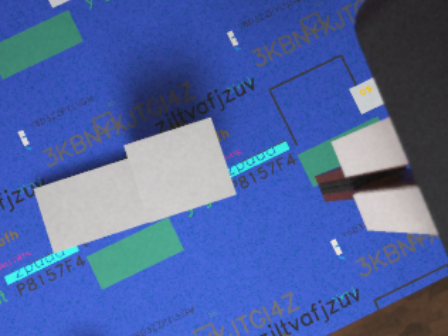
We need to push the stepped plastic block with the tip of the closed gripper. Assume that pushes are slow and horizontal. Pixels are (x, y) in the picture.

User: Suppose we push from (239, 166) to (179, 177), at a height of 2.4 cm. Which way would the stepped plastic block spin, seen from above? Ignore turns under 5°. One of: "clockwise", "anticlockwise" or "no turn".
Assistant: no turn
